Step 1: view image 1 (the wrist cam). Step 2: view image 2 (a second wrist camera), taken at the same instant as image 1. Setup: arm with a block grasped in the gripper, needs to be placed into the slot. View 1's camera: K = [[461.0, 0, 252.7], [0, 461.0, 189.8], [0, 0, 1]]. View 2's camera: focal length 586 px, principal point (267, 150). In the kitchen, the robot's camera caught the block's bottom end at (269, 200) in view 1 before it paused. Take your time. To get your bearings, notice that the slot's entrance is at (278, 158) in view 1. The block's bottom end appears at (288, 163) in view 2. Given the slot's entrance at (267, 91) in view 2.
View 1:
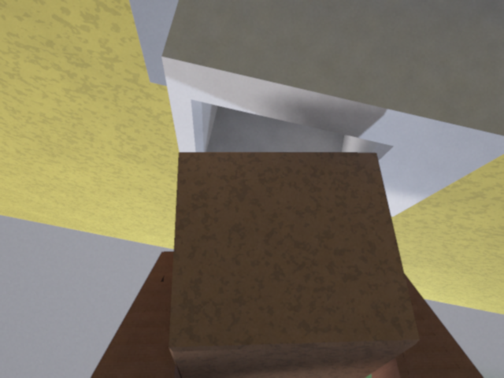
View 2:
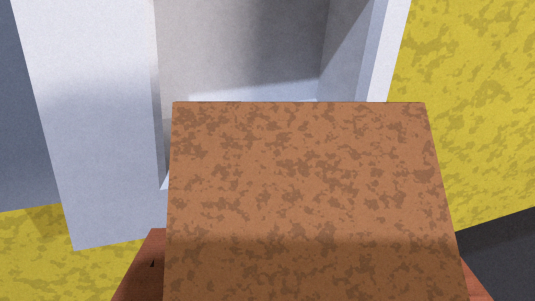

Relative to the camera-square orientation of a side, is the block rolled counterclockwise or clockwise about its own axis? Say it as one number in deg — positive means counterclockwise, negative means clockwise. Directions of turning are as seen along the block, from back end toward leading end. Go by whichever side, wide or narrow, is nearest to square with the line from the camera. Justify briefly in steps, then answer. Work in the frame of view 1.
Across its leading end, its midline runs from (187, 201) to (349, 200)
Square to the camera, that would run from (188, 206) to (351, 194)
So it's rolled about 8° clockwise
Answer: -8

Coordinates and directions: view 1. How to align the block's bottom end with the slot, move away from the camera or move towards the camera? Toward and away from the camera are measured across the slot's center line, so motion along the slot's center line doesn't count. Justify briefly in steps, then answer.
View 1: leading end at (269, 200), slot at (278, 158)
View 2: leading end at (288, 163), slot at (267, 91)
Let g be the gap along the axis, d the offset away from view 1's camera, and s the offset to the right in view 1
s ≈ 0.0 mm
In view 1 it looks 11.2 mm out along the axis: 0.93 g + 0.36 d = 11.2
In view 2 it looks 14.9 mm out along the axis: 0.65 g - 0.71 d - 0.26 s = 14.9
Solving: g = 14.9 mm, d = -7.4 mm
Answer: away

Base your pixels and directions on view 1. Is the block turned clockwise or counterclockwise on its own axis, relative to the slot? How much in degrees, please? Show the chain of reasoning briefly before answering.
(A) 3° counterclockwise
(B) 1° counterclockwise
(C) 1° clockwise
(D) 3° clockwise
Across its leading end, its midline runs from (187, 201) to (349, 200)
Matched to the slot, that would run from (187, 199) to (348, 202)
So it's rolled about 3° counterclockwise
Answer: A

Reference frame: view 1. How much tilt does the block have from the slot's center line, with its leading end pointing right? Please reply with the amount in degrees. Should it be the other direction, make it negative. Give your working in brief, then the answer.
Leading end at (269, 200)
30 mm back along its center line: (278, 316)
If it were straight, that would be at (245, 318)
The difference has a component of 30.5 px right
At about 4.33 px/mm, that's 30.5 / 4.33 = 7.0 mm
Its back end leans asin(7.0 / 30) = 13° that way, so its leading end points left
Answer: -13

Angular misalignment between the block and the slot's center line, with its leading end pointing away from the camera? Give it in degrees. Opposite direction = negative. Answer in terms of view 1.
+16

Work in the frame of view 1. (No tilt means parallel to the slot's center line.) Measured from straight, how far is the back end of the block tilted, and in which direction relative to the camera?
16°, toward the camera
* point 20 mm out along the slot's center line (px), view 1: (264, 225)
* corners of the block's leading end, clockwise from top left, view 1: (181, 151), (372, 152), (332, 235), (191, 237)
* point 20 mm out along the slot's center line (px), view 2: (297, 154)
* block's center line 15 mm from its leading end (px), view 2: (293, 231)
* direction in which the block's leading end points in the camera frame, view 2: [-0.05, -0.85, 0.52]
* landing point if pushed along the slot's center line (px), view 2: (267, 118)
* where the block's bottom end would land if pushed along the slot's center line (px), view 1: (280, 148)
